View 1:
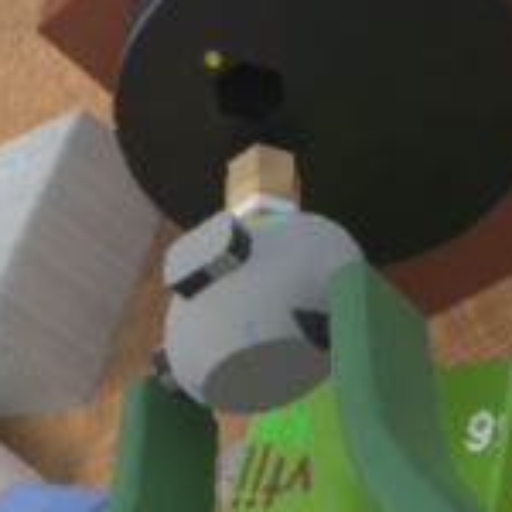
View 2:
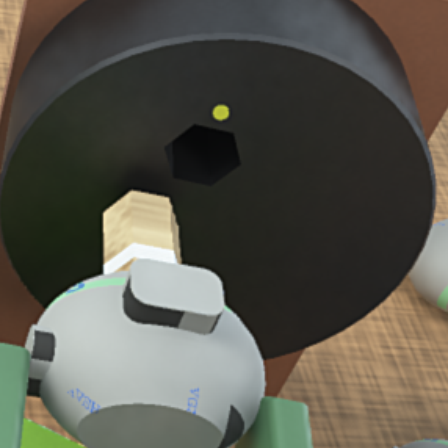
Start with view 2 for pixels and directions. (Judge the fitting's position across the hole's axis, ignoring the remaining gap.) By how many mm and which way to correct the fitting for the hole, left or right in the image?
8.7 mm right

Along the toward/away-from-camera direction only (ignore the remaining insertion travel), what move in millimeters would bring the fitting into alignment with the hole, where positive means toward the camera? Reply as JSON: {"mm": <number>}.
{"mm": 7.8}

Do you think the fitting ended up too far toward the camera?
No

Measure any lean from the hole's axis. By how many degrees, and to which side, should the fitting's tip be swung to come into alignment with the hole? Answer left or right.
2 degrees, right

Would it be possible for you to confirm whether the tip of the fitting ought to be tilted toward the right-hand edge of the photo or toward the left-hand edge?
It ought to be tilted toward the right-hand edge.

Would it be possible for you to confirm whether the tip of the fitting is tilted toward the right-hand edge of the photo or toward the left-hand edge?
It is tilted toward the left-hand edge.
